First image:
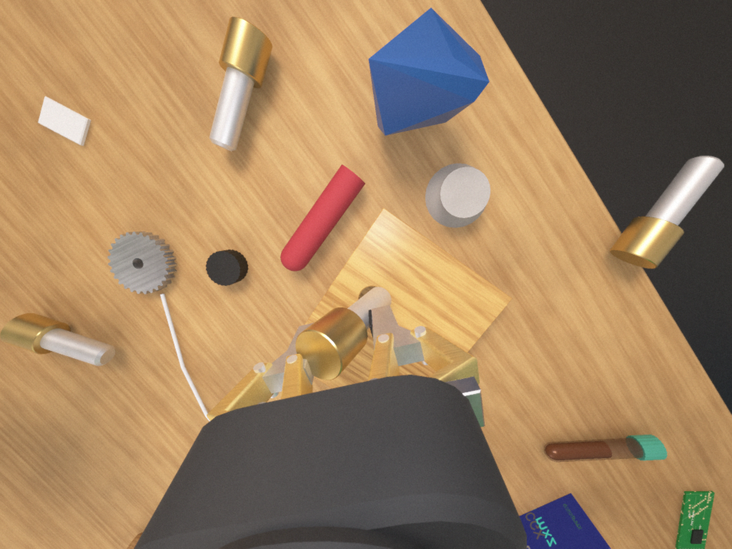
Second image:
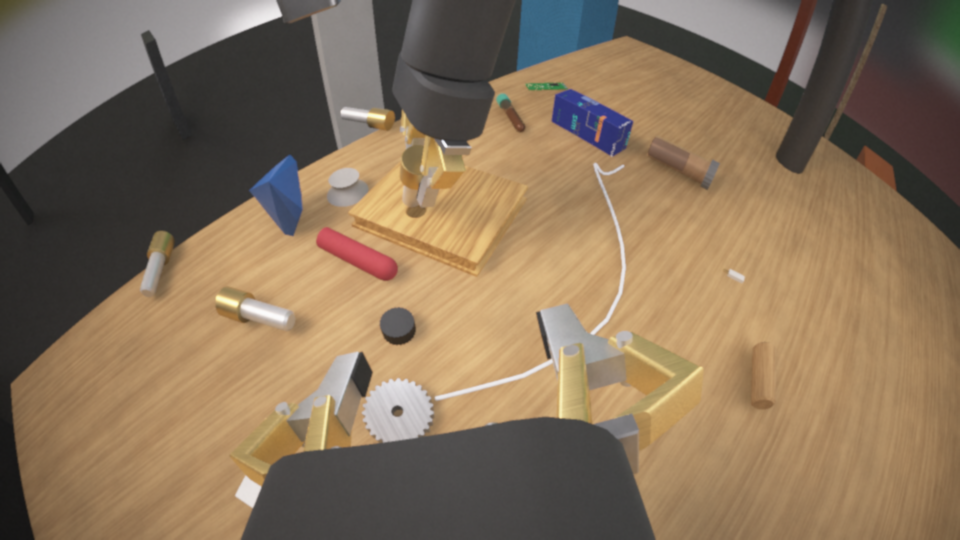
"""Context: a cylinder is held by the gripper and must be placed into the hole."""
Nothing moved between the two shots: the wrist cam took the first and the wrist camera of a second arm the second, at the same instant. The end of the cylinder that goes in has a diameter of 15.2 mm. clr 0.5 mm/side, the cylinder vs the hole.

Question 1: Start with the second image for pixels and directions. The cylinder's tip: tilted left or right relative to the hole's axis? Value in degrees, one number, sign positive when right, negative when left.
-7

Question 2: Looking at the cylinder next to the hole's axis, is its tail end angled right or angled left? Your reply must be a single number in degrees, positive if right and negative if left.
7

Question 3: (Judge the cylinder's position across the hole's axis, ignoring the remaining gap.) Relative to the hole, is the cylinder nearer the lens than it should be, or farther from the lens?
Farther

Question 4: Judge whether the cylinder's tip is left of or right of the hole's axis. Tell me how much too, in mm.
2.8 mm left

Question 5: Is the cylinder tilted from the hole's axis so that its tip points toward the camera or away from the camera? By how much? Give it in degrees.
25 degrees away
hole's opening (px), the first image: [371, 299]
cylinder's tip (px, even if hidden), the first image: [381, 297]
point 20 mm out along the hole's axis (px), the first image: [370, 308]
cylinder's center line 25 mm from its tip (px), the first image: [362, 314]
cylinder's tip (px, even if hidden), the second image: [411, 199]
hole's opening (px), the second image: [416, 210]
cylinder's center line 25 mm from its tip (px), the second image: [413, 186]
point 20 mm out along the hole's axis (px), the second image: [413, 191]
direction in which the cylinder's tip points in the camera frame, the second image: [-0.22, 0.27, 0.94]
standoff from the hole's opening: 6.9 mm
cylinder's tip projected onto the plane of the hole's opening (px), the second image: [412, 206]
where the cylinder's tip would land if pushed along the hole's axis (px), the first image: [381, 294]

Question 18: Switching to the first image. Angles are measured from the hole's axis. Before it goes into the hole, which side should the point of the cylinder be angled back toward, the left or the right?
It should be angled back toward the left.
